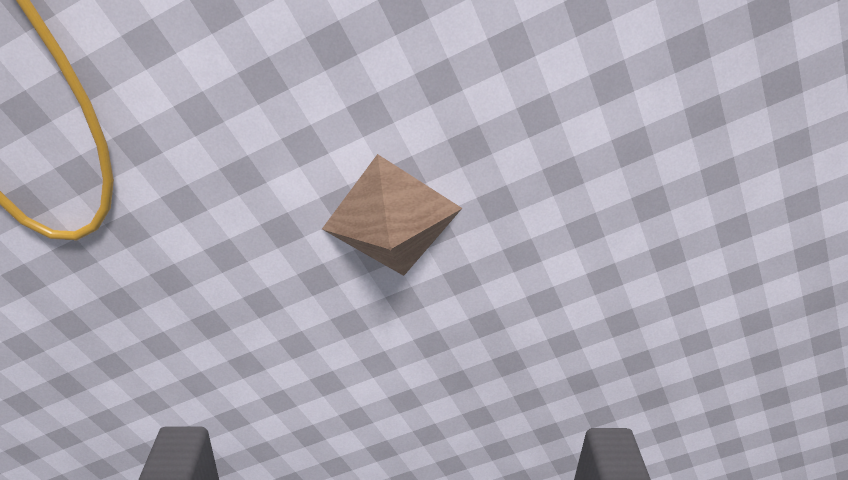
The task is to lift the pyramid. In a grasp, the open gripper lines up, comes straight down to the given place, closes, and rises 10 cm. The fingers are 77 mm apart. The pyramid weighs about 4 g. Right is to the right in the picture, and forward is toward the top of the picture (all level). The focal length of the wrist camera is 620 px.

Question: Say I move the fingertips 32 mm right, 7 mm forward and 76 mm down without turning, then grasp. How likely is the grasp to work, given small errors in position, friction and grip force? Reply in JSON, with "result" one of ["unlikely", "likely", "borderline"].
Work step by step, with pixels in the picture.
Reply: Open fingertips: [380, 236] and [626, 239]
Their height above the table: 12 mm
Way in: a finger hits the pyramid at [378, 245].
Answer: {"result": "unlikely"}
